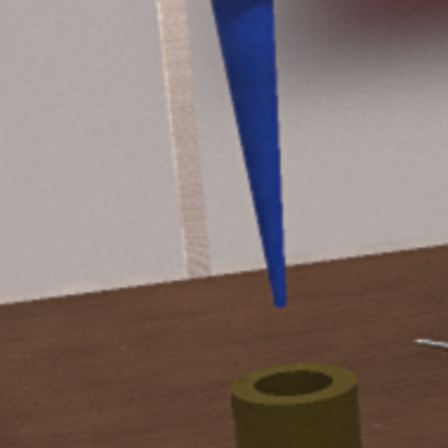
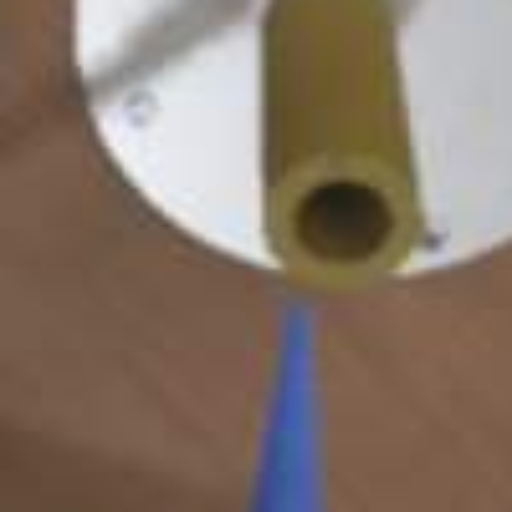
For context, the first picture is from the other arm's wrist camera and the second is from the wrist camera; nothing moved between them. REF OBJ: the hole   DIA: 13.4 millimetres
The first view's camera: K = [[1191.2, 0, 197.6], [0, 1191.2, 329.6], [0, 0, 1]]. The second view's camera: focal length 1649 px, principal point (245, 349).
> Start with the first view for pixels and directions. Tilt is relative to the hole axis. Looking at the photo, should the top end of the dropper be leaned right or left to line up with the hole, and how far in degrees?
Right, 2.2°
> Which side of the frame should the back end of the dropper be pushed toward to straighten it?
Right
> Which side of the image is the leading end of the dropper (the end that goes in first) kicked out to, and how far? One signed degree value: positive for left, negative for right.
-2.2°
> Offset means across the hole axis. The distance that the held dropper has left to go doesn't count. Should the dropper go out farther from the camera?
Yes
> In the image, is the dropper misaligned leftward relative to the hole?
Yes
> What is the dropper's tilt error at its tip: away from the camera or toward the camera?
The tip is off by 2.8° away from the camera.
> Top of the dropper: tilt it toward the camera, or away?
Away
